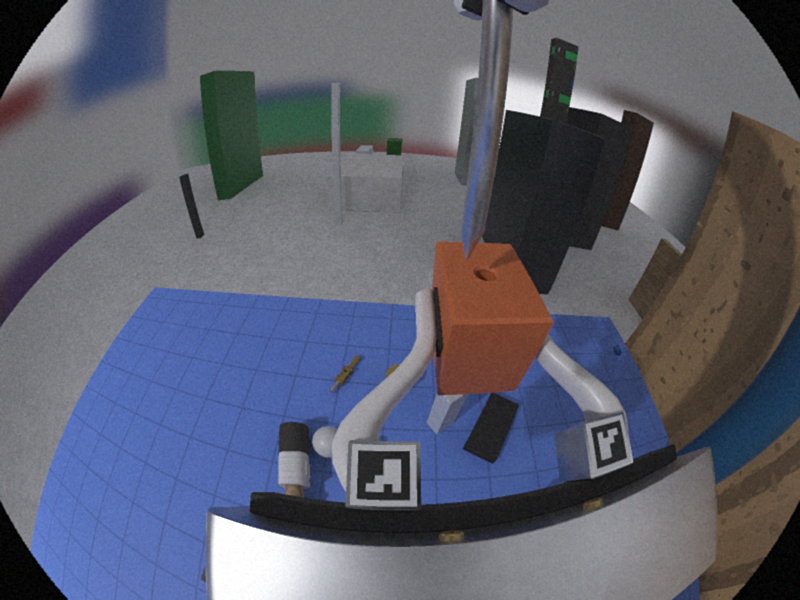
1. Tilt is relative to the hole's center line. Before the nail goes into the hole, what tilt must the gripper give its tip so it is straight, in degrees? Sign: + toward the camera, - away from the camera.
+2°
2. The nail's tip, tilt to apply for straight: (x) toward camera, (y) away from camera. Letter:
x
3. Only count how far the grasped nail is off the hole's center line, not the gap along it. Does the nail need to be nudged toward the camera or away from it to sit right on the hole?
Away from it
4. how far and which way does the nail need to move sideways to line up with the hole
6.3 mm right
